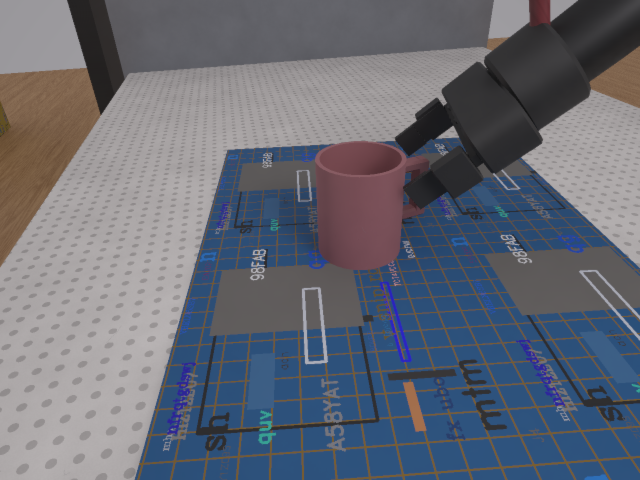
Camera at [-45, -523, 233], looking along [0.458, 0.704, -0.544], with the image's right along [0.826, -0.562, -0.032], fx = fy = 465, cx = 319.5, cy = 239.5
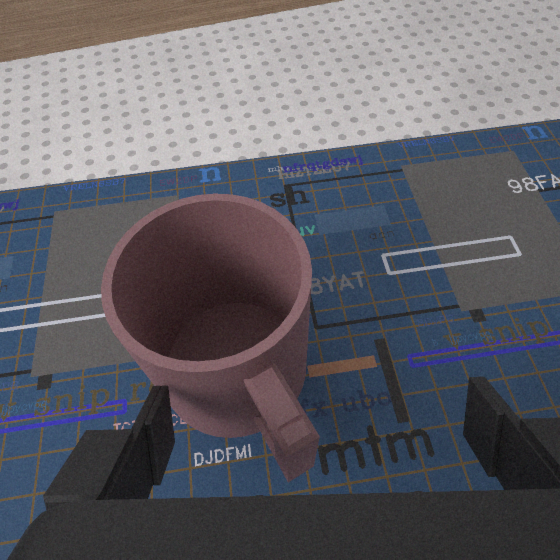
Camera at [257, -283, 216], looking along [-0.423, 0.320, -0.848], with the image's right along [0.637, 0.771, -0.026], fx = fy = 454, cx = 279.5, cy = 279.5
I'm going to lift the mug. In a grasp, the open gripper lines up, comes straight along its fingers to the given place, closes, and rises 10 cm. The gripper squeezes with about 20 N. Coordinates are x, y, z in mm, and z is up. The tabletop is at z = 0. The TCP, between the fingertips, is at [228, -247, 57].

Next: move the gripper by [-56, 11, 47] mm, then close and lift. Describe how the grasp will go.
The fingers miss it, and close on air.
